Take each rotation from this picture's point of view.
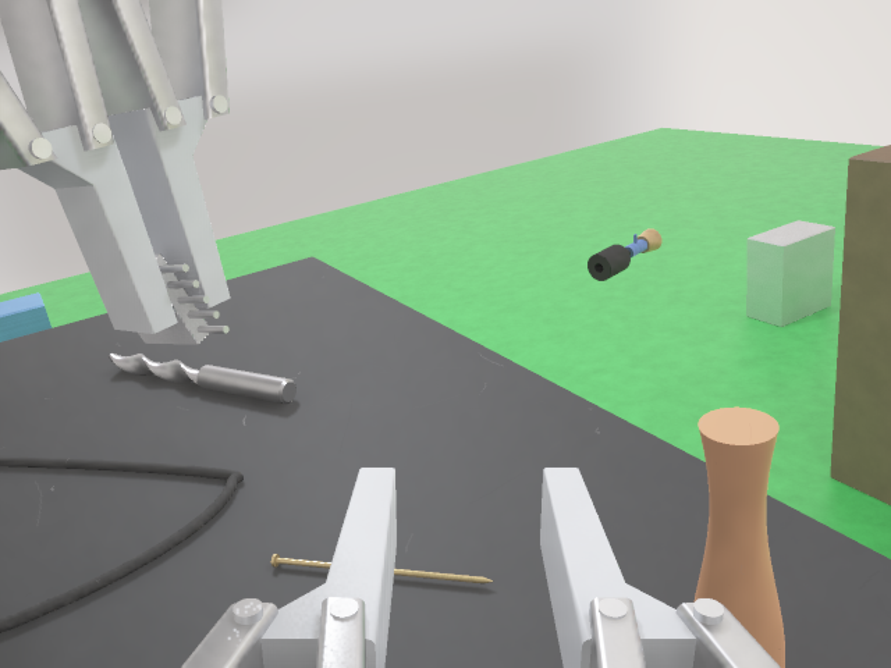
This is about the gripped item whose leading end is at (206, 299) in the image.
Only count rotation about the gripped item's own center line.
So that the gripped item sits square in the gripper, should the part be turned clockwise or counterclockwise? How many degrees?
16° clockwise
